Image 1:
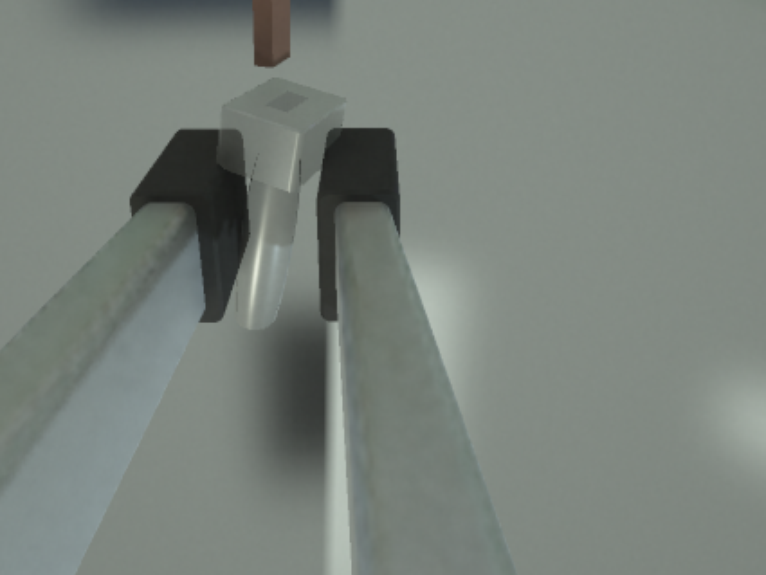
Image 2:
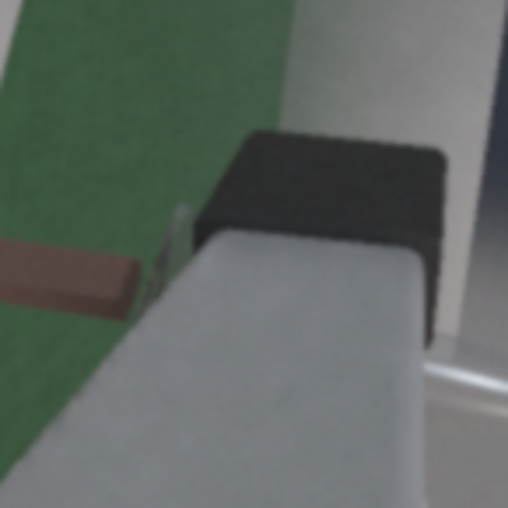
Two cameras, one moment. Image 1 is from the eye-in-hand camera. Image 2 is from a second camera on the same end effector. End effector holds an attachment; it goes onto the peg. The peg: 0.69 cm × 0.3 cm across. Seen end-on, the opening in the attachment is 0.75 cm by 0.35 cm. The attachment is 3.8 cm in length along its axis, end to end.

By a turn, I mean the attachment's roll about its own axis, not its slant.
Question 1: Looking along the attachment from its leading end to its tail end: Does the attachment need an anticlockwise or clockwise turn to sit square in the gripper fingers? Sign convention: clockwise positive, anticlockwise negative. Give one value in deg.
-20
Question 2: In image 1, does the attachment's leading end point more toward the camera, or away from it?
toward
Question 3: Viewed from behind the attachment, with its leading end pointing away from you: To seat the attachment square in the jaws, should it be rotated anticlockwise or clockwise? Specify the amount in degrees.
clockwise, 20 degrees
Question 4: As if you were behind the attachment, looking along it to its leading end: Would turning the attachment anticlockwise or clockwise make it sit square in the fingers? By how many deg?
clockwise, 20 degrees
